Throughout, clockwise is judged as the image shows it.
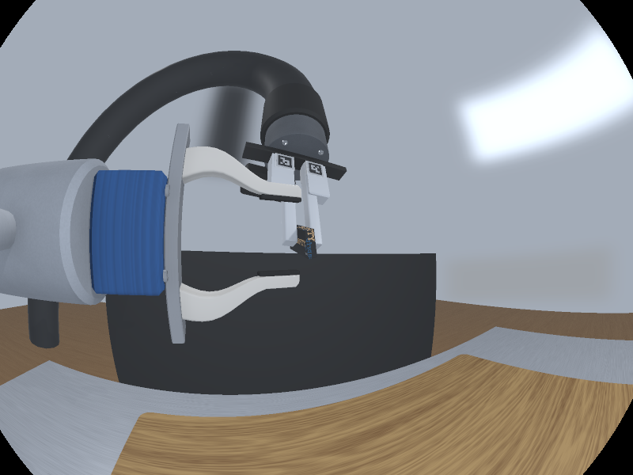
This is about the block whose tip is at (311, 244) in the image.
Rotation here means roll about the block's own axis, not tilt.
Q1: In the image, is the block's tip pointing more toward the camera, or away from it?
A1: Toward

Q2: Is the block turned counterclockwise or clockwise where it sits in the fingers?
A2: Counterclockwise
